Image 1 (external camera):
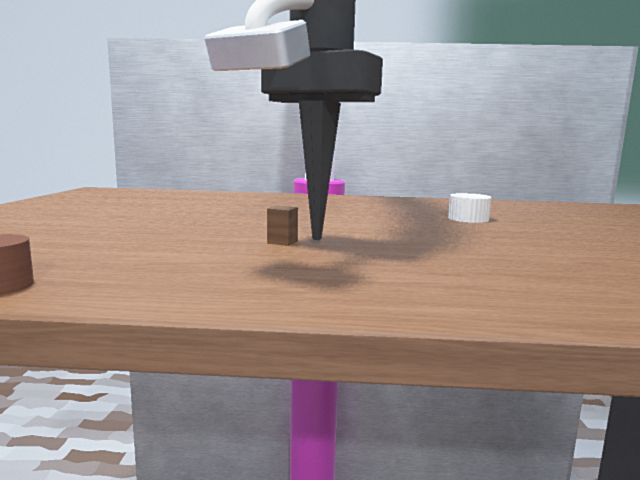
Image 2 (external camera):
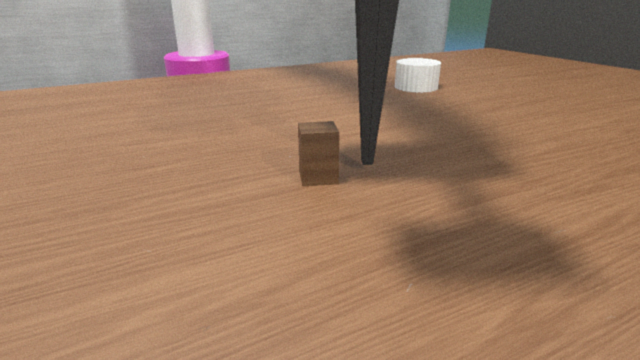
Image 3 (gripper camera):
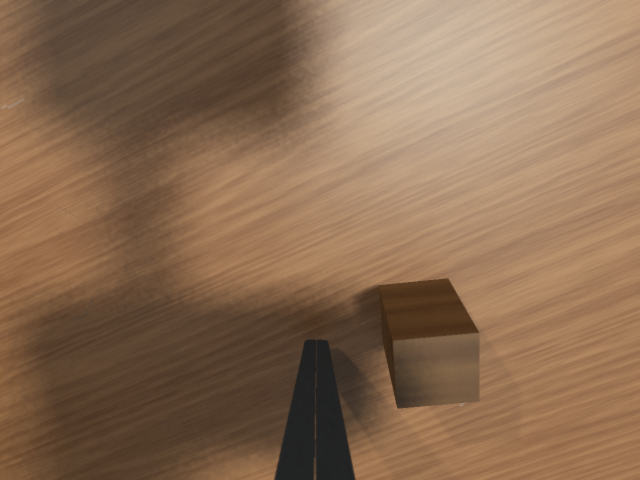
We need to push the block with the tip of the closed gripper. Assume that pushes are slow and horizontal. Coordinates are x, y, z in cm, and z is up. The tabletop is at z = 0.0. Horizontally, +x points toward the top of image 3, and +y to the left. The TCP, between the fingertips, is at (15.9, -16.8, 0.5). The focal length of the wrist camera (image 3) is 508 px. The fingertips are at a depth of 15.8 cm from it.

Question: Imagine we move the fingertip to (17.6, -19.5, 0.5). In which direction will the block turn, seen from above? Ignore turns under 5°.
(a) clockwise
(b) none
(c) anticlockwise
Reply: a
